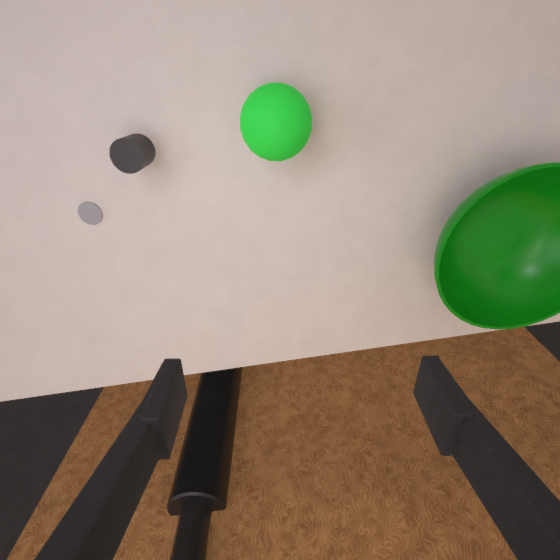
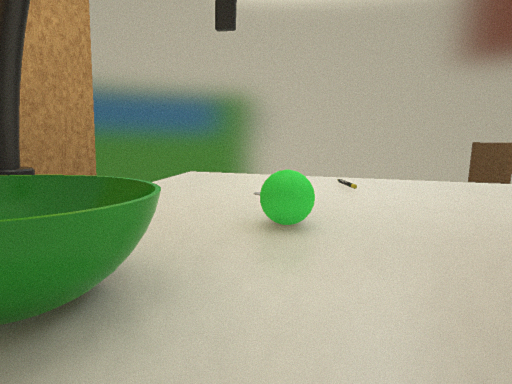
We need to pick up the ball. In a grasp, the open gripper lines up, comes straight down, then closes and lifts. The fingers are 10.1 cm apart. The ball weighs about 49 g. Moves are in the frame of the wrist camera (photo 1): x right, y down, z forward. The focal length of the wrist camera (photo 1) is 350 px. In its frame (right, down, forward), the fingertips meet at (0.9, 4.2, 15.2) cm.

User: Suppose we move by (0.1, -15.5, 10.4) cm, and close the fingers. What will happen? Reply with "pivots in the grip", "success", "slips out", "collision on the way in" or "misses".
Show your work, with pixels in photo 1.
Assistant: Open fingertips: (224, 125) and (362, 124)
Their height above the table: 3.3 cm
Way in: clear.
The fingers overlap it by 2.1 cm from their tips.
Width at the pads: 5.1 cm
Once gripped, the pads press on it about 10° from head-on.
Weight: about 49 g
Center of mass: (276, 123), 0.0 cm horizontally from the middle of where it's gripped
The pads can hold that.
Answer: success

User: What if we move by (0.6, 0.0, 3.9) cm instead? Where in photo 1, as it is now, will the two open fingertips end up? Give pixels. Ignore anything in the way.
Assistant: (215, 357) and (400, 355)

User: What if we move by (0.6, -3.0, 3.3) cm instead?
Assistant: (212, 303) and (403, 301)
